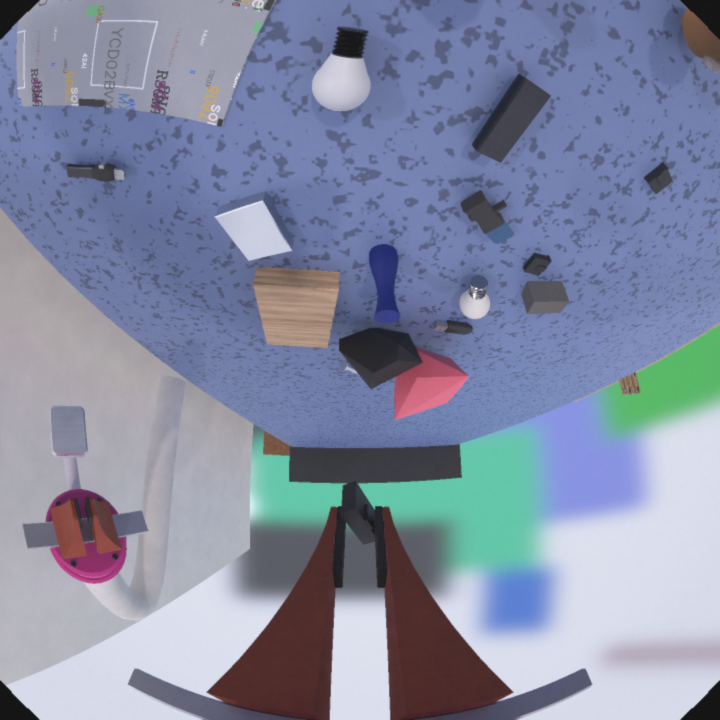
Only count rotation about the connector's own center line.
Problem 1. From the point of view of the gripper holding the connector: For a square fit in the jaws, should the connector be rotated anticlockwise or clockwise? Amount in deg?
Clockwise, 24.3°
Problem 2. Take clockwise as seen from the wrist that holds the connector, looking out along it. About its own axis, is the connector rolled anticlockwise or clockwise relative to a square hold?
Anticlockwise
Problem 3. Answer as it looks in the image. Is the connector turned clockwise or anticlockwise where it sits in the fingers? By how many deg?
Anticlockwise, 24.3°
